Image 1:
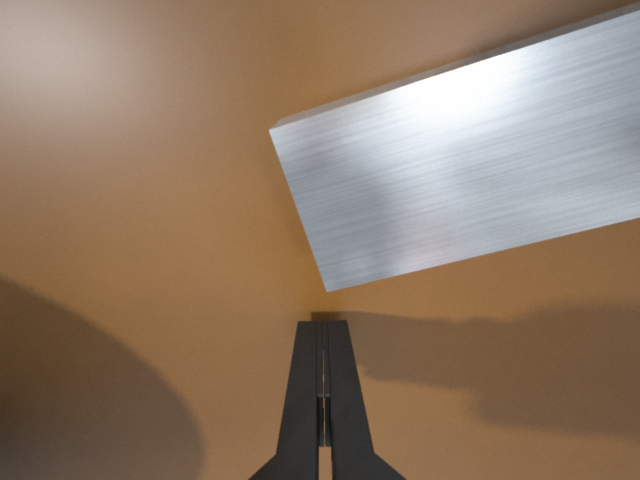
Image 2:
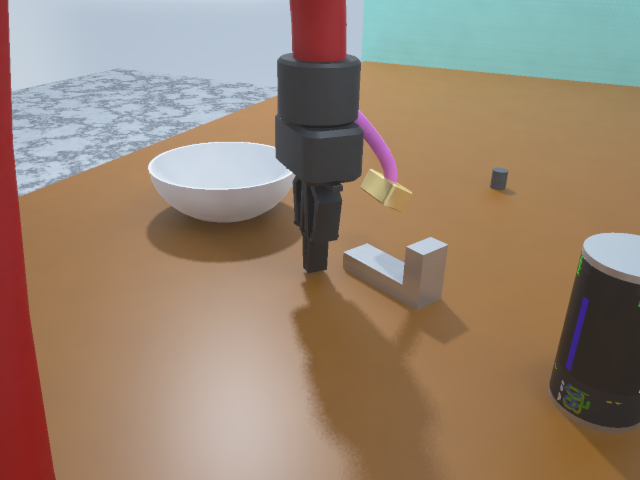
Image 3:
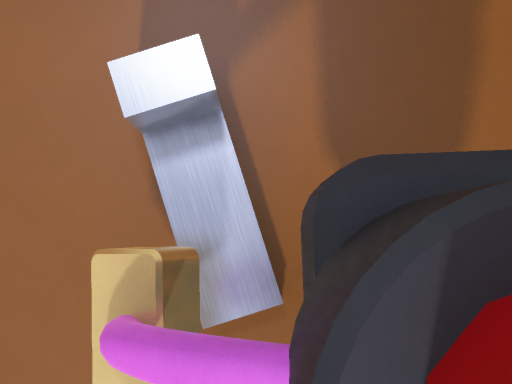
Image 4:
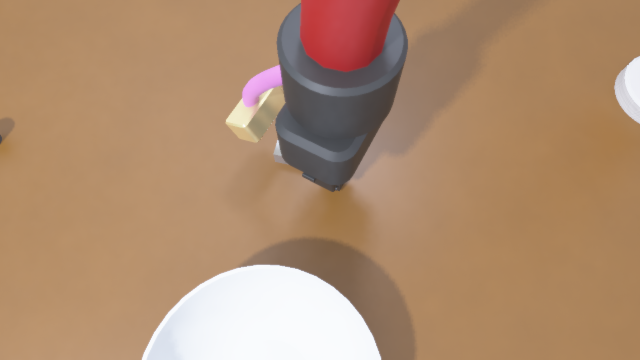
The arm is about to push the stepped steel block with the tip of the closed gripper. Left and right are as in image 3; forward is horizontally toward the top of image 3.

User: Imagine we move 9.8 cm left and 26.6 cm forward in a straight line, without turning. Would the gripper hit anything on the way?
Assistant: Yes
